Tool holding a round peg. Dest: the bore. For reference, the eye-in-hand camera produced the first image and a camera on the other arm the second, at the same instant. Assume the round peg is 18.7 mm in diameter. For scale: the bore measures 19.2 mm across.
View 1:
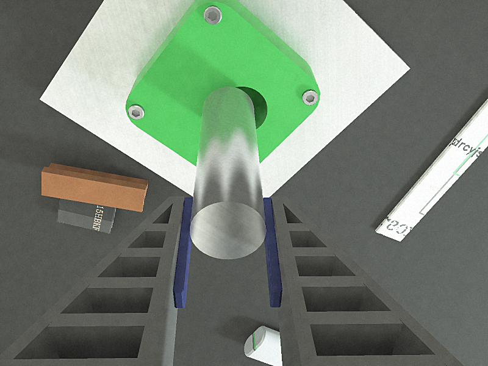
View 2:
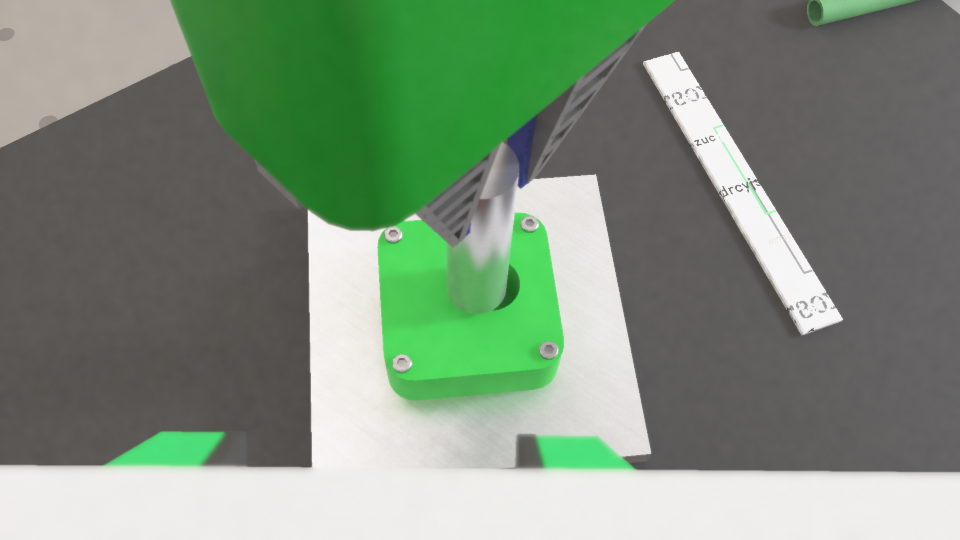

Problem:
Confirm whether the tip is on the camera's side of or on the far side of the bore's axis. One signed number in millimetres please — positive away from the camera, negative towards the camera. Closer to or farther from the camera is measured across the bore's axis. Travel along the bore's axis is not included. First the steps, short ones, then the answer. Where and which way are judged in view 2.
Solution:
View 2: tip at (476, 287), bore at (490, 283)
View 1: tip at (228, 110), bore at (241, 110)
Let g be the gap along the axis, d the offset away from view 2's camera, and s the offset to the right in view 2
s ≈ -4.3 mm
In view 2 it looks -1.5 mm out along the axis: 0.45 g + 0.89 d + 0.01 s = -1.5
In view 1 it looks -0.3 mm out along the axis: 0.44 g - 0.55 d + 0.71 s = -0.3
Solving: g = 2.6 mm, d = -2.9 mm
So: -2.9
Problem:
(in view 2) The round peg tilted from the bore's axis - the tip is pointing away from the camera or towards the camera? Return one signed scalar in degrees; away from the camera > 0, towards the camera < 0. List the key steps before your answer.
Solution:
If it were straight, the round peg would be seen about 27° from end-on
It's seen about 27° from end-on
Its rear end leans 27 - 27 = 0°
So: 0
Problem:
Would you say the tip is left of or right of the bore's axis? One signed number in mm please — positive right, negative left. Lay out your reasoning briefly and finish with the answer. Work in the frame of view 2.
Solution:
Tip at (476, 287), bore at (490, 283)
Gap along the axis ≈ 2.6 mm
Pushed straight in, it lands at (476, 290)
Its miss has a component of 13.3 px left
Scale that way ≈ 3.13 px/mm
Offset = 13.3 / 3.13 = 4.2 mm
So: -4.2
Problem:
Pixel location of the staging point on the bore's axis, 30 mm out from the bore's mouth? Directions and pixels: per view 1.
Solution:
(243, 152)
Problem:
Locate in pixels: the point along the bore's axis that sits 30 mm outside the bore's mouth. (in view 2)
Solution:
(493, 236)
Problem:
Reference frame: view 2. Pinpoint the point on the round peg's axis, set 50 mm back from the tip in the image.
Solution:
(480, 202)
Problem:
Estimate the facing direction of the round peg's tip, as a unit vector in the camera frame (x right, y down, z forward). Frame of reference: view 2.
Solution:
[-0.03, 0.46, 0.89]
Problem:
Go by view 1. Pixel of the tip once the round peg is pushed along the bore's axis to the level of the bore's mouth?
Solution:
(228, 107)
